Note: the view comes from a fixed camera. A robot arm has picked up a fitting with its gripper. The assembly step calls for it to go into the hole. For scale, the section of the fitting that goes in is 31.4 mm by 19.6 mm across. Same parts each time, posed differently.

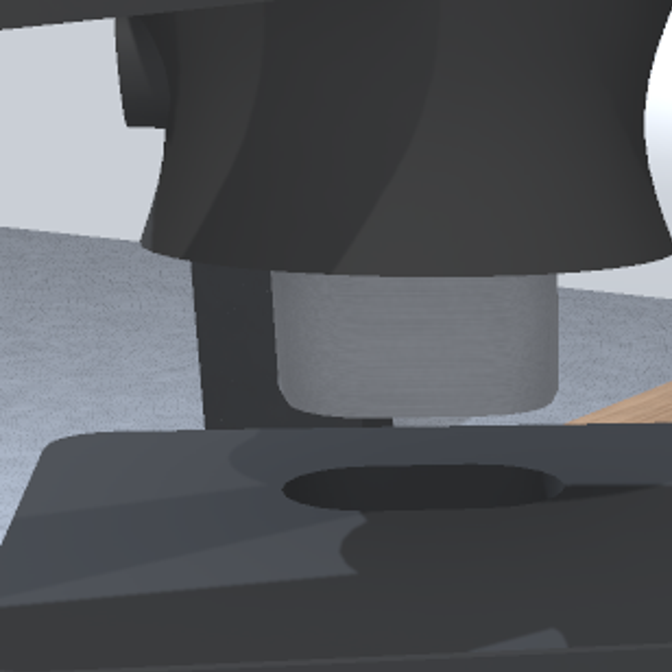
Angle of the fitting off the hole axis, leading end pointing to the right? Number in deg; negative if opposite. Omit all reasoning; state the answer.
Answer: 0
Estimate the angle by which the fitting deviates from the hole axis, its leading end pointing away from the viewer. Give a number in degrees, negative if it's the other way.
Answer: 0
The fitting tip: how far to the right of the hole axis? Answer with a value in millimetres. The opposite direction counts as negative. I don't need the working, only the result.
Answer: 0.0
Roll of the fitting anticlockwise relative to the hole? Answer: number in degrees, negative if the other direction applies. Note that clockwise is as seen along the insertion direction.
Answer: 0
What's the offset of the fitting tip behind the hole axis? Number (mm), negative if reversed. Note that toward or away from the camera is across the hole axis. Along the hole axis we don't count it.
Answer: -0.1
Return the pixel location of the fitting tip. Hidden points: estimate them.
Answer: (421, 399)
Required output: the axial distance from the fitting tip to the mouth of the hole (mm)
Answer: 10.2 mm

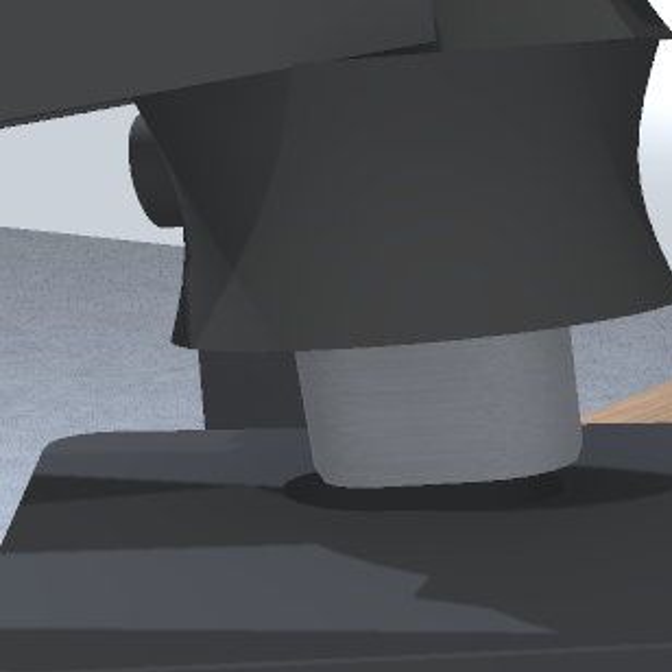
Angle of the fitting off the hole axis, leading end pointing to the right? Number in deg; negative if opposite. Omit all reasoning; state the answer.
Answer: 6
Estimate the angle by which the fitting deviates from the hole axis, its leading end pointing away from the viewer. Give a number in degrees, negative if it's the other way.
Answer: -3
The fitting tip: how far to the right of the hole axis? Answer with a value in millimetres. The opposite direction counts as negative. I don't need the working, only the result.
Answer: 3.1
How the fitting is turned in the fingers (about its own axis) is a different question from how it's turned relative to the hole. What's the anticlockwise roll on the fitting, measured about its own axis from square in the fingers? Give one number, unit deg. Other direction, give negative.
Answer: -20
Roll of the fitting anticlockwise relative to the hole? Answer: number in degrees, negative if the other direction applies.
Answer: -20
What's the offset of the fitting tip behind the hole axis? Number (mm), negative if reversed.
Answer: 0.2
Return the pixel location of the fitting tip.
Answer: (451, 467)
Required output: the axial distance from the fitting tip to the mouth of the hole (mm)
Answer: 2.2 mm

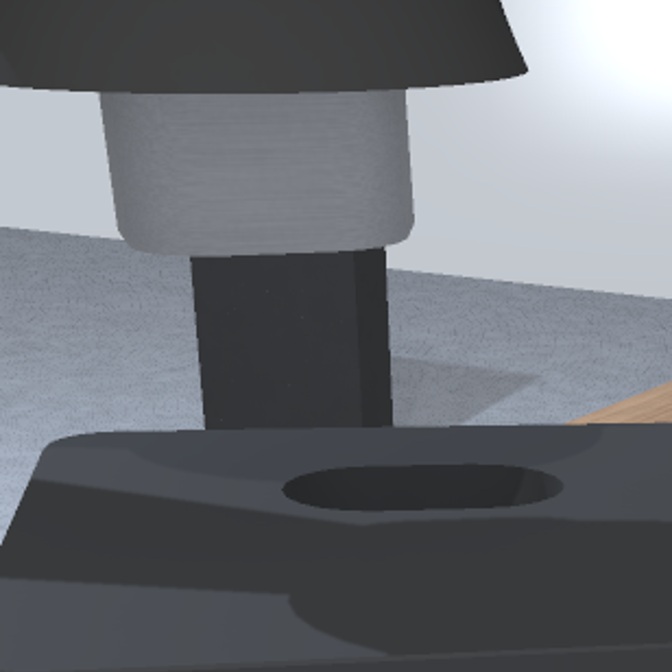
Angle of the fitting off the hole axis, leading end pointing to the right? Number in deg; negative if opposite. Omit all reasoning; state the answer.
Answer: 2
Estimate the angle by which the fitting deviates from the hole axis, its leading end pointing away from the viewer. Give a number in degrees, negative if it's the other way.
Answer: 2
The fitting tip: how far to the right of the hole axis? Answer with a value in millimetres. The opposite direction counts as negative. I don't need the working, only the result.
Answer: -15.6
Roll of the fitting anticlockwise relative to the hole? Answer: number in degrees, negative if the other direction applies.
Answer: 4
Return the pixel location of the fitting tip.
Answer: (270, 239)
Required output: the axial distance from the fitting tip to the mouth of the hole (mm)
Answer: 27.5 mm

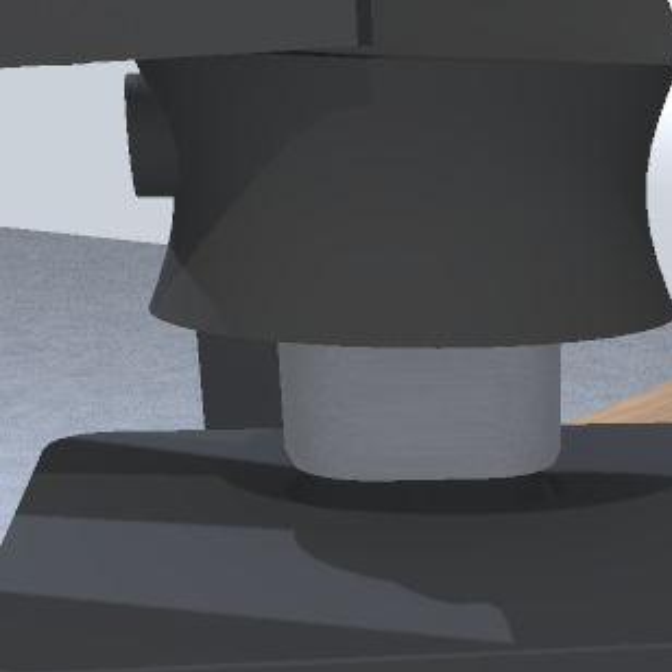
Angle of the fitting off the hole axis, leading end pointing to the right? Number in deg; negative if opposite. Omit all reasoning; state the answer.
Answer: 0
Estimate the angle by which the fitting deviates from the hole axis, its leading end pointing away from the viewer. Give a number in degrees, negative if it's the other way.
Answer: 0
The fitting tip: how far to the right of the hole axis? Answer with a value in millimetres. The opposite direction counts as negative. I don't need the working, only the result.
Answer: 0.2
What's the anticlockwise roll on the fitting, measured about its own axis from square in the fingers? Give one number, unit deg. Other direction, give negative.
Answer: 22
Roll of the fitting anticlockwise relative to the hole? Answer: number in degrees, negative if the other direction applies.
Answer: 0
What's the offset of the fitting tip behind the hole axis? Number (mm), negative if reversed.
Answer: 0.0
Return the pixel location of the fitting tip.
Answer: (425, 459)
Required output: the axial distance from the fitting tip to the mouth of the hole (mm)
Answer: 3.2 mm

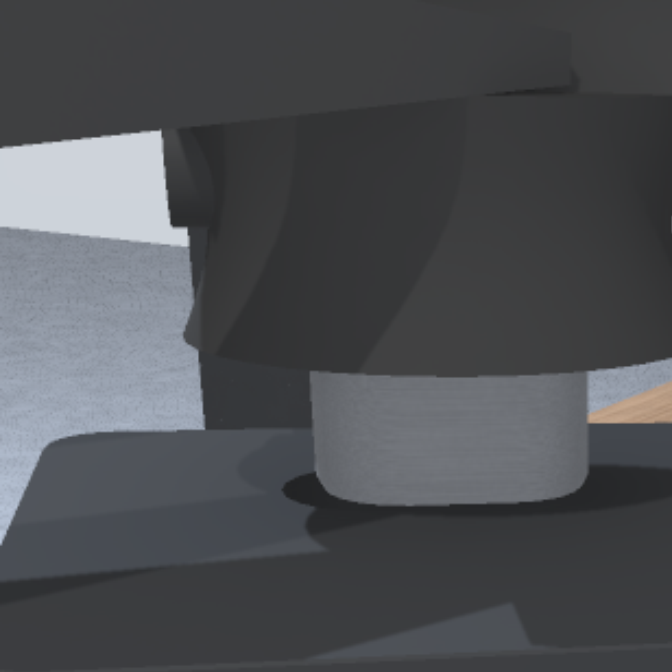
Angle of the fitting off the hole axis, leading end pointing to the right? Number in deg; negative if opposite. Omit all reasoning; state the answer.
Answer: 0
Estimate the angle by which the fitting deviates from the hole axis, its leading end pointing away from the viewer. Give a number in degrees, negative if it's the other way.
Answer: 0
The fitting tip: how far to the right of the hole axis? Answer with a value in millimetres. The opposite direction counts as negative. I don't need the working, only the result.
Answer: 3.4
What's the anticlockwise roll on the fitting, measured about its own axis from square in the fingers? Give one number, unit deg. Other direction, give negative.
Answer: -24
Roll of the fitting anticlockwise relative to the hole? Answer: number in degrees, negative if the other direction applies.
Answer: 1
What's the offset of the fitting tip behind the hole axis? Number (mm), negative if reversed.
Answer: 0.8
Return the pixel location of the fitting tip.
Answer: (454, 483)
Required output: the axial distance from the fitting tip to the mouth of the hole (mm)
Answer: 0.2 mm

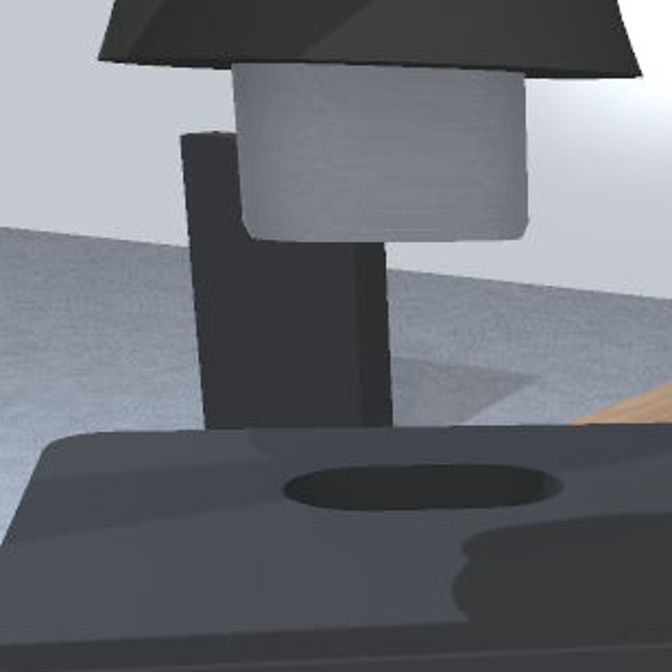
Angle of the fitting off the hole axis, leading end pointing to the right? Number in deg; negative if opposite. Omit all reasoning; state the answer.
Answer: 0
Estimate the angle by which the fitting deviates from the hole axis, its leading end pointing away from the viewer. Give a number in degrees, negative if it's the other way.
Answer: -4
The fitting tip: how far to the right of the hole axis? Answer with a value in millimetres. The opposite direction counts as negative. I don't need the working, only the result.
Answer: -2.8
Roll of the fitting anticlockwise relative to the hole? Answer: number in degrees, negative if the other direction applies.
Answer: 17
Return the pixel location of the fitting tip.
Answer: (390, 237)
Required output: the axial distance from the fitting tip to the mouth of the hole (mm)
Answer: 28.1 mm

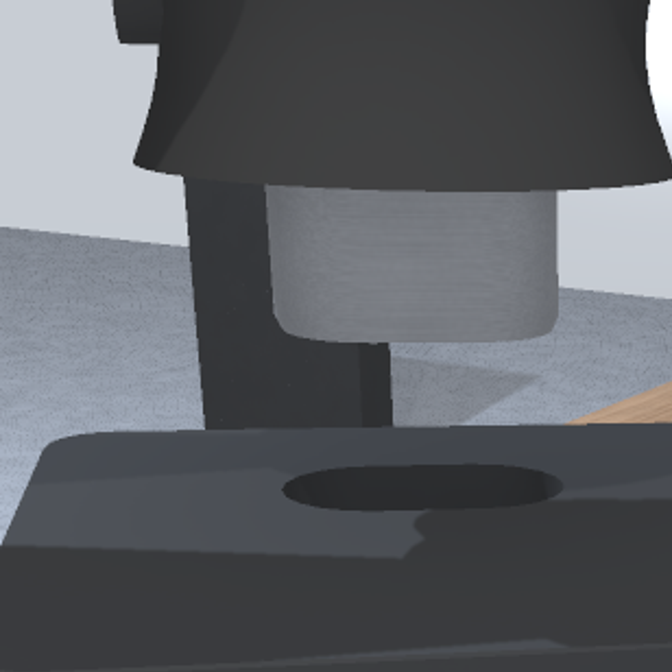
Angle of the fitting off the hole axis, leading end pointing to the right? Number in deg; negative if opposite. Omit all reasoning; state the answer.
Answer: 0
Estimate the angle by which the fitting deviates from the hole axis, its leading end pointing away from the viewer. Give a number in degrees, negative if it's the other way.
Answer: 0
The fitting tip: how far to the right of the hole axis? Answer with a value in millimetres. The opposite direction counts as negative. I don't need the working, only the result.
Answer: 0.0
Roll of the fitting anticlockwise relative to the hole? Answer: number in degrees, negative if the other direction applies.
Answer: 0
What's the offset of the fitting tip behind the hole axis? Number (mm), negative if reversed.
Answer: 0.0
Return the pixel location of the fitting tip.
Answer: (419, 327)
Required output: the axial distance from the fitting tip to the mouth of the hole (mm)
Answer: 18.3 mm

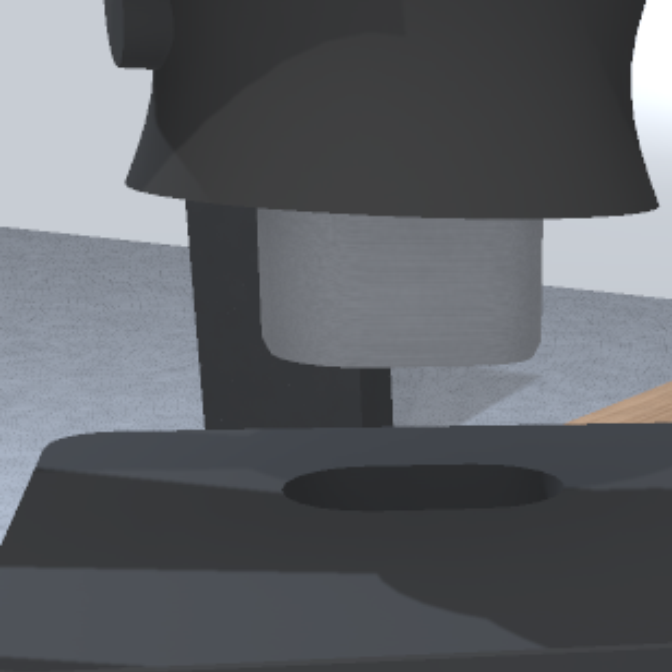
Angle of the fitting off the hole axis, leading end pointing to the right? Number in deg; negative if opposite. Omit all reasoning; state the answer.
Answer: -2
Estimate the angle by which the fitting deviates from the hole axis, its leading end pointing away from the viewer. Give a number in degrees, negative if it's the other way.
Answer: -1
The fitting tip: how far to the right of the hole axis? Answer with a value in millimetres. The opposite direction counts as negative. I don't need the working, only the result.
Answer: -1.7
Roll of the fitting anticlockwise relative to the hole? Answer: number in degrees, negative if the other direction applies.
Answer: 12
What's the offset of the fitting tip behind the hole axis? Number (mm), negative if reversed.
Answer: 1.1
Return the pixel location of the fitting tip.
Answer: (404, 352)
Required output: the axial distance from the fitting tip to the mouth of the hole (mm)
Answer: 15.3 mm
